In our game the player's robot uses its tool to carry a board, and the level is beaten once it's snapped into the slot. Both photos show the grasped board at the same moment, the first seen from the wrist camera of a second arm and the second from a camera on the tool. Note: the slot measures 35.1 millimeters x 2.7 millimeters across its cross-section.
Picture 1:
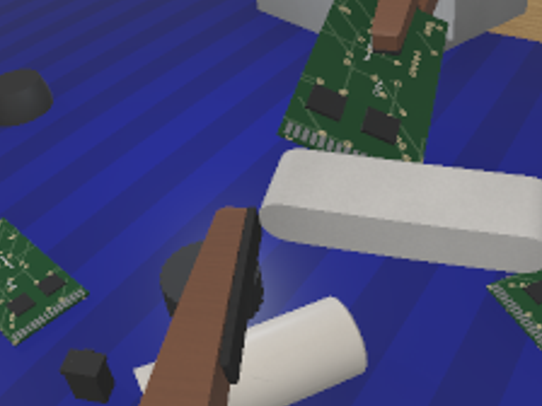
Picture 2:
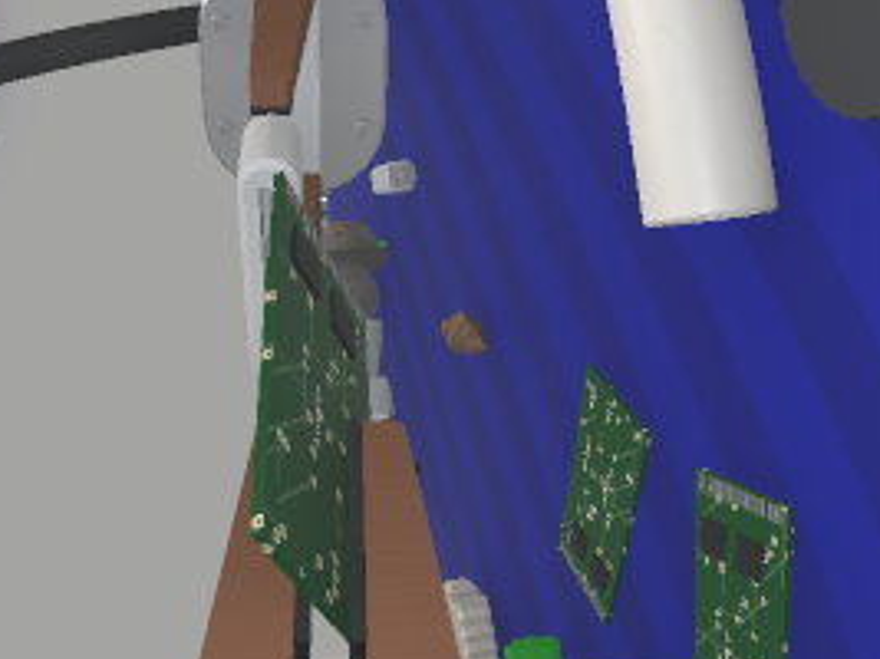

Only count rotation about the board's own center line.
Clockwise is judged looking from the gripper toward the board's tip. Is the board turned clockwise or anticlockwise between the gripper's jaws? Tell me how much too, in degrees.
24 deg anticlockwise

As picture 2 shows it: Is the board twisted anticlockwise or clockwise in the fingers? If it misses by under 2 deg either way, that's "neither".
anticlockwise

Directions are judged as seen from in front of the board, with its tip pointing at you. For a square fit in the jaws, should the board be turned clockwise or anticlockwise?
anticlockwise
